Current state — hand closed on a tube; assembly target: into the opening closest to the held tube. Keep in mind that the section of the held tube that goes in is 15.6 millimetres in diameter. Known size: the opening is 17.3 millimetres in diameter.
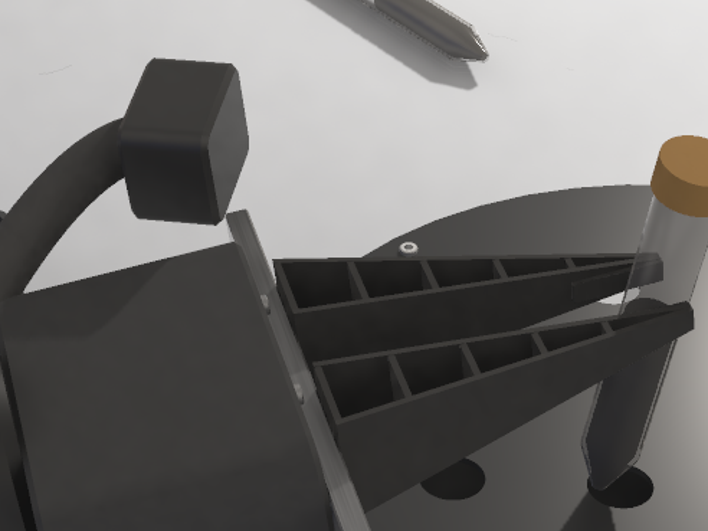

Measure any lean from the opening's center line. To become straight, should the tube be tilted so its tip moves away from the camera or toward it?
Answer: It should be tilted so its tip moves toward the camera.
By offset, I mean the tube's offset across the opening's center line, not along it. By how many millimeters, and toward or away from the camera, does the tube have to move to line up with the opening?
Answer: 1.1 mm away from the camera.
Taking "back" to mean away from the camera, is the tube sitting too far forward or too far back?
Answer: too far forward
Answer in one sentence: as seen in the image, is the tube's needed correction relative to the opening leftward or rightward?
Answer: Its needed correction is rightward.
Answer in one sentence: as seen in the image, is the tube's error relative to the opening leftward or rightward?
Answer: Its error is leftward.
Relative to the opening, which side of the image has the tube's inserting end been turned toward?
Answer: Left
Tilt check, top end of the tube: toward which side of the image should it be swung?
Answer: Left
